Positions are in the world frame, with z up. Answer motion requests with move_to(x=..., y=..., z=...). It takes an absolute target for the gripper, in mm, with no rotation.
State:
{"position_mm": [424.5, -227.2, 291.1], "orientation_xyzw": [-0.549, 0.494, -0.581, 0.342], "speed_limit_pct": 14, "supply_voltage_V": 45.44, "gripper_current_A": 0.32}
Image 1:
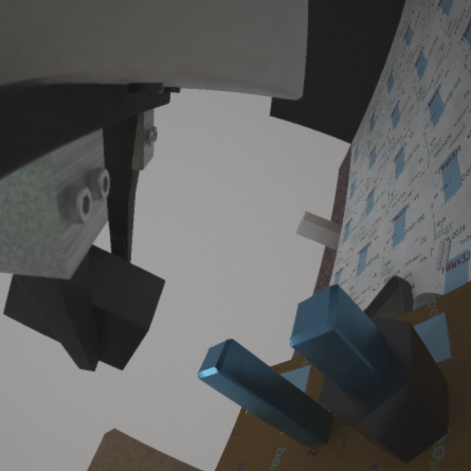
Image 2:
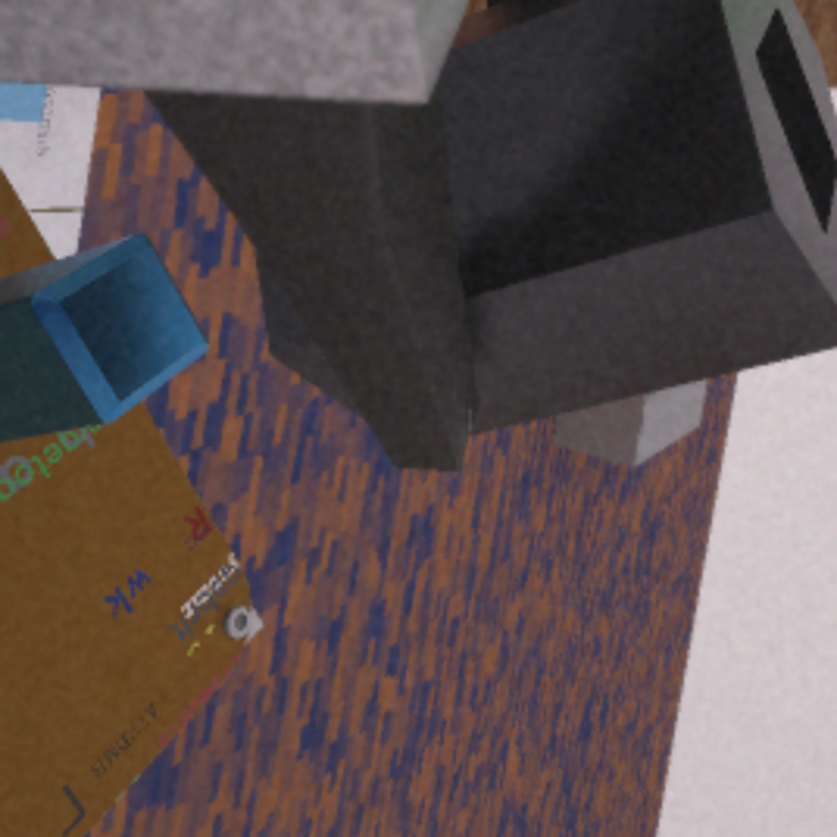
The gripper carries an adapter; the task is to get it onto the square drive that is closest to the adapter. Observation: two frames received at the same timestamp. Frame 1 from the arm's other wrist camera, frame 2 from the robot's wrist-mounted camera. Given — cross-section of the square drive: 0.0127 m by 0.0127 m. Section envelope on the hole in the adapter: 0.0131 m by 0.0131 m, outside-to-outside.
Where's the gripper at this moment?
[424.5, -227.2, 291.1]
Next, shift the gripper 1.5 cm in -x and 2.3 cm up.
move_to(x=409.5, y=-227.2, z=314.1)
